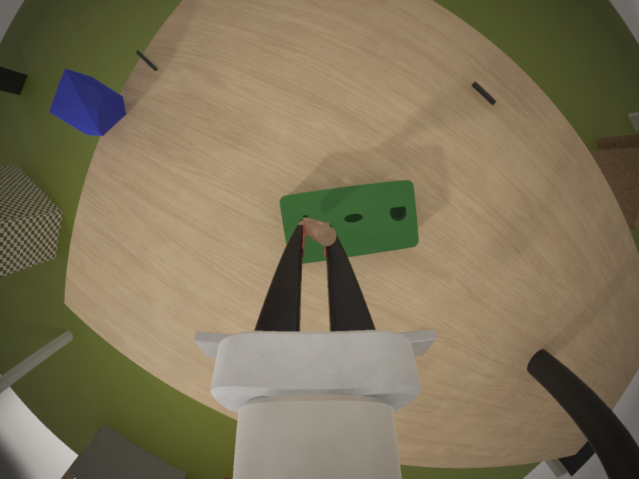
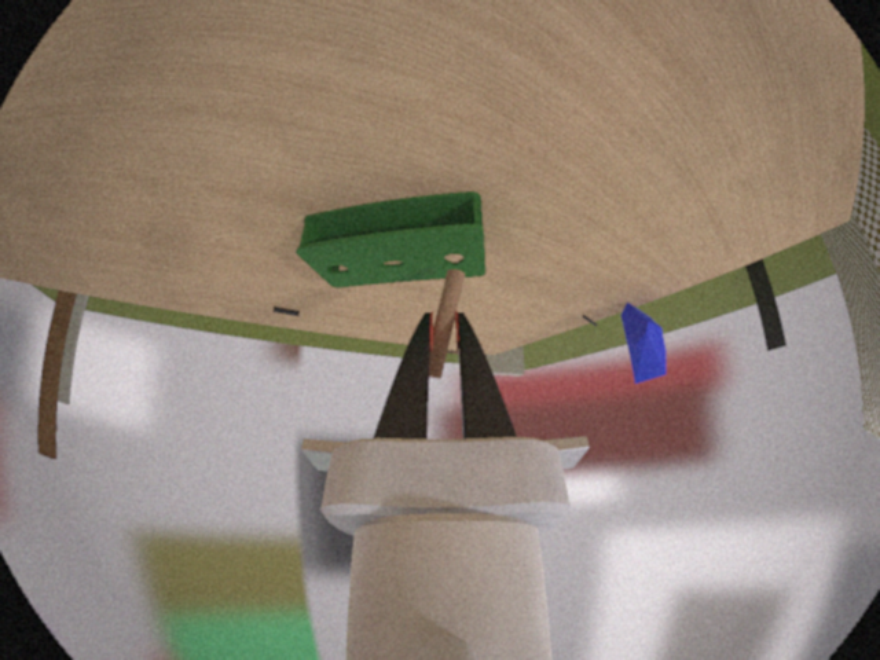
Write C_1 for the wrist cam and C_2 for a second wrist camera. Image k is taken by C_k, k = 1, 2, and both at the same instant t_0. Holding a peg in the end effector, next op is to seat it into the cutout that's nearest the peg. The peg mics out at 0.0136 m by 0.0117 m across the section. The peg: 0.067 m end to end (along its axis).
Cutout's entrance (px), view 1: [306, 224]
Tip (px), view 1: [304, 226]
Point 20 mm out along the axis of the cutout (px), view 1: [305, 227]
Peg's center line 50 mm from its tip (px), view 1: [319, 233]
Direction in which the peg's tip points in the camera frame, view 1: [-0.25, -0.13, 0.96]
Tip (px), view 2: [456, 273]
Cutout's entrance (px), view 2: [454, 259]
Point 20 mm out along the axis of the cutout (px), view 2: [454, 286]
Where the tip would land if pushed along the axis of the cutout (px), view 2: [455, 259]
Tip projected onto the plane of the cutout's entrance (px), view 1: [305, 225]

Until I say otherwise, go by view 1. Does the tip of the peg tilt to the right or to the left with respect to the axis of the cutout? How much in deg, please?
Left, 13 degrees

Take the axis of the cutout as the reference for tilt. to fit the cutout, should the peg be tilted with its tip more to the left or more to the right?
right

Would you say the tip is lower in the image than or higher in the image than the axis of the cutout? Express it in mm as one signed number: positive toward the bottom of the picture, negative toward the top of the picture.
+0.2

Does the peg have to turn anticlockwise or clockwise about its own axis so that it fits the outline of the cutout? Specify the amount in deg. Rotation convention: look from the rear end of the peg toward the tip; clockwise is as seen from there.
Anticlockwise, 8 degrees

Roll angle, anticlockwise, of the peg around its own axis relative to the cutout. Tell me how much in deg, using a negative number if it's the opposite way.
-8

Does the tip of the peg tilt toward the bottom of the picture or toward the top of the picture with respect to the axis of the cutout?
Down

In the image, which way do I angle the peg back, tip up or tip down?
Tip up
